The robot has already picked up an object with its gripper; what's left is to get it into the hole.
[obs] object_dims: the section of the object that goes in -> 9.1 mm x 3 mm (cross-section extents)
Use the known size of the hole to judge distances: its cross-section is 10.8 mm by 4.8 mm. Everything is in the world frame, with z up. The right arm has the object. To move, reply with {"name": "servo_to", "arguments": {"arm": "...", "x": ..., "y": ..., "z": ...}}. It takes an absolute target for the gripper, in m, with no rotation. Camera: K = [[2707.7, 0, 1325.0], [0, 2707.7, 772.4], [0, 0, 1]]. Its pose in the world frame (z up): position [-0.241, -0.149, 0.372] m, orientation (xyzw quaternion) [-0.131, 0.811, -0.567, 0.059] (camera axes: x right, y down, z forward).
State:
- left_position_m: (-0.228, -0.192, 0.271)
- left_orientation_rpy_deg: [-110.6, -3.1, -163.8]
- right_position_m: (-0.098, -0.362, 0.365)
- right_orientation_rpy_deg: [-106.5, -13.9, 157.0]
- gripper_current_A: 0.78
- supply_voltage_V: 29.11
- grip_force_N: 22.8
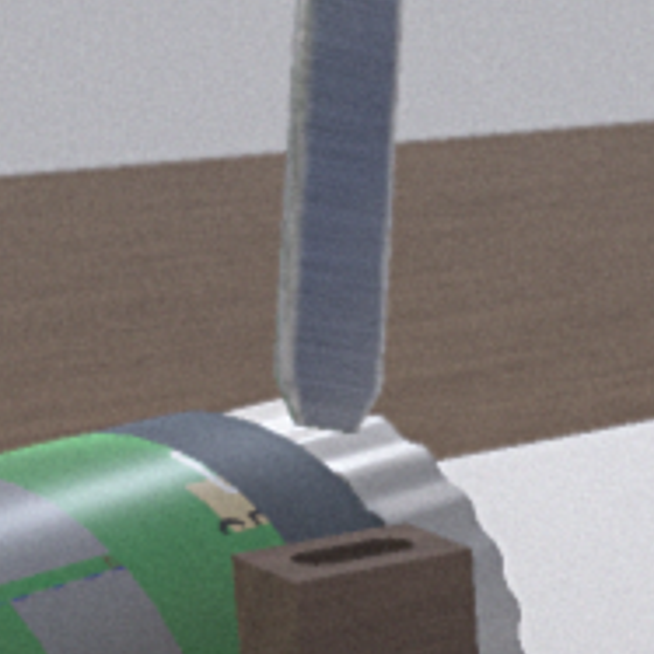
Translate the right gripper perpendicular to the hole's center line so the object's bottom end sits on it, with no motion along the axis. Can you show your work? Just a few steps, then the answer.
Now at (-0.098, -0.362, 0.365)
Move by (-0.001, -0.002, 0.000)
x: -0.098 - 0.001 = -0.099
y: -0.362 - 0.002 = -0.364
z: 0.365 + 0.000 = 0.365
So: {"name": "servo_to", "arguments": {"arm": "right", "x": -0.099, "y": -0.364, "z": 0.365}}

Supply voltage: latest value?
29.11 V
